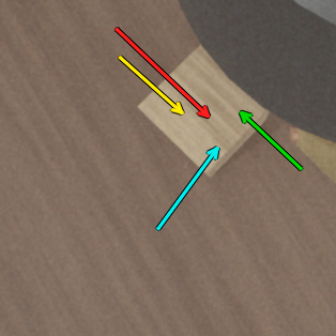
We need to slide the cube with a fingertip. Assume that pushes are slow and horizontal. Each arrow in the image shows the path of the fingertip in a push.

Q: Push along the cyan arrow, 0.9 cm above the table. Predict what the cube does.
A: It slides, and turns counterclockwise by about 25° (seen from above).

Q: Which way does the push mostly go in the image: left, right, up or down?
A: up

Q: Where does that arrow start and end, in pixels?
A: From (158, 228) to (217, 148)
